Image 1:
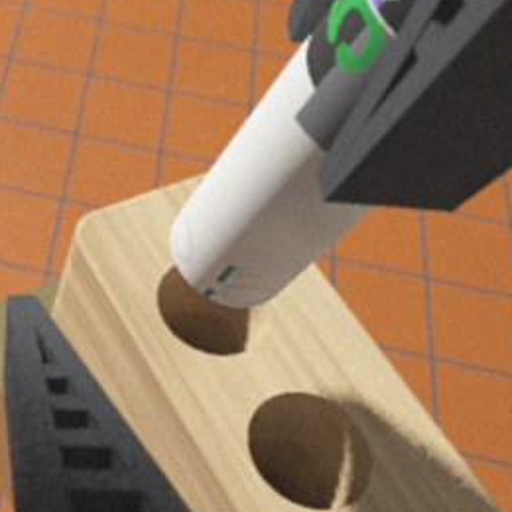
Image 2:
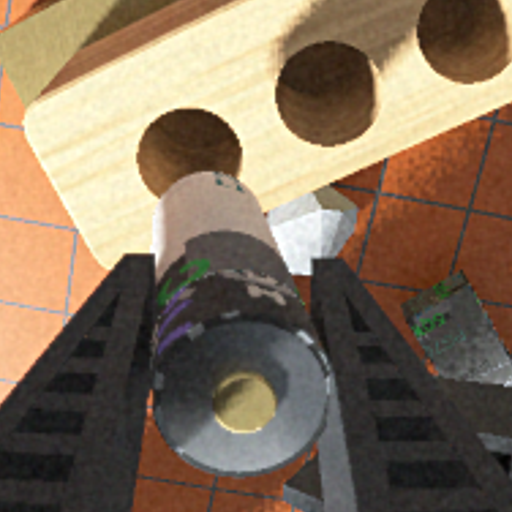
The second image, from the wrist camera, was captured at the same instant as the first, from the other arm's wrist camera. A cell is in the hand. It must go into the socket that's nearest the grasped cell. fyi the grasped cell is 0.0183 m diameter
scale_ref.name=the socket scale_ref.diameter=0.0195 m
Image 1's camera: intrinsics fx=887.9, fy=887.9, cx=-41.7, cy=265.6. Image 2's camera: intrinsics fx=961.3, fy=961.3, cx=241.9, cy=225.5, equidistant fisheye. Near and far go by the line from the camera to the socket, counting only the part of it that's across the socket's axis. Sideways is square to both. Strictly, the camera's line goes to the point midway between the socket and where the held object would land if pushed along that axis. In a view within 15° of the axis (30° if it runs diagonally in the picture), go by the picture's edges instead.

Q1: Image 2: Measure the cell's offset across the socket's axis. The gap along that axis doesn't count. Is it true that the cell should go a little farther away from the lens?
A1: No

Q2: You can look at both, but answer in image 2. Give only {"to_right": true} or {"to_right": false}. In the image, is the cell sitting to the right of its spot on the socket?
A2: {"to_right": true}

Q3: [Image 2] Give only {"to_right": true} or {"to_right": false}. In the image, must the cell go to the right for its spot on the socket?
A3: {"to_right": false}

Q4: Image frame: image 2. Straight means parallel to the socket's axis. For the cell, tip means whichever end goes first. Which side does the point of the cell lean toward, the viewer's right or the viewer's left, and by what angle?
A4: The viewer's left, 4°

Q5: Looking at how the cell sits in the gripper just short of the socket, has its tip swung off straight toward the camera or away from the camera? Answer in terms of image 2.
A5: Its tip has swung 7° away from the camera.

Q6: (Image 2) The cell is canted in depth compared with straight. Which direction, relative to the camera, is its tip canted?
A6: Away from the camera

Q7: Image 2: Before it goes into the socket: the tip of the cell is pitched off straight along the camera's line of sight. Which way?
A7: Away from the lens
